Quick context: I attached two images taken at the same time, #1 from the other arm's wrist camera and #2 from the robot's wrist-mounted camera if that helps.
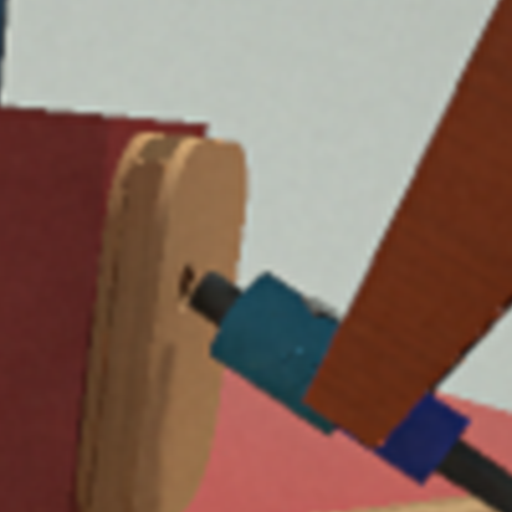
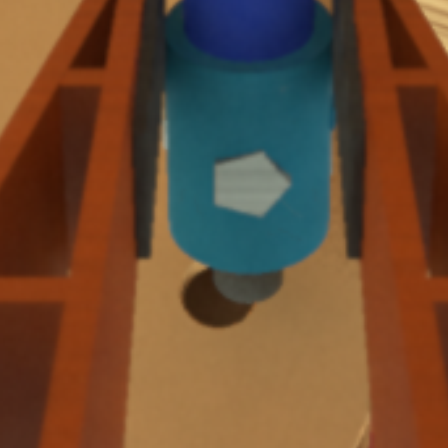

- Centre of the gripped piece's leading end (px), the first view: (200, 288)
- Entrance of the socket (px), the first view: (185, 287)
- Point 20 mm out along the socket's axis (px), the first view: (320, 306)
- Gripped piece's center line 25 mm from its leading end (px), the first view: (344, 385)
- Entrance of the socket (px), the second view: (219, 289)
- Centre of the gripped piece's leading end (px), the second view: (248, 279)
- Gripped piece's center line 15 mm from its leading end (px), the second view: (248, 144)
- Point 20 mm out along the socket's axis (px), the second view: (201, 187)
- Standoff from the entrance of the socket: 3.0 mm
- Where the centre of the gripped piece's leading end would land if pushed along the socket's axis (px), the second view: (250, 294)
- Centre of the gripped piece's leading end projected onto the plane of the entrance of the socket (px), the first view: (180, 285)
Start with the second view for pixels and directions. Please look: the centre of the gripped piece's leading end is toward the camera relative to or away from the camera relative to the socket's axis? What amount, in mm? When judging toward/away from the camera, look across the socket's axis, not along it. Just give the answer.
Toward, 1.0 mm
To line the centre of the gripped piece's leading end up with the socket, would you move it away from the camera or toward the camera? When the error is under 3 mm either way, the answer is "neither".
neither
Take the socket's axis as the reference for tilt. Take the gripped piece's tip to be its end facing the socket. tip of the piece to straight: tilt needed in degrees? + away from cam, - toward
+24°
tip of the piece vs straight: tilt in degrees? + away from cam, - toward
-24°
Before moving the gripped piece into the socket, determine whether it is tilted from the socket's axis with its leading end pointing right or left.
Left
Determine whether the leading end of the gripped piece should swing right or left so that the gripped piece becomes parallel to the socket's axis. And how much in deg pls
Right, 7°
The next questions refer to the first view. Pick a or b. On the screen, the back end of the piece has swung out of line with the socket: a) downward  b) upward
a
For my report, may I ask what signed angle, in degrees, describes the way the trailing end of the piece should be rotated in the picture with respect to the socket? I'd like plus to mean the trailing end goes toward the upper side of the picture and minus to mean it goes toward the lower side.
+25°
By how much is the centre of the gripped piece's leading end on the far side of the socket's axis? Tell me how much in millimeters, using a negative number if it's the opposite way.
-3.0
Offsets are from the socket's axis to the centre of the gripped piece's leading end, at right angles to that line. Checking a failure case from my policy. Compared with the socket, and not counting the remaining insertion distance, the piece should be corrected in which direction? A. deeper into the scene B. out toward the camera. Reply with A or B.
A
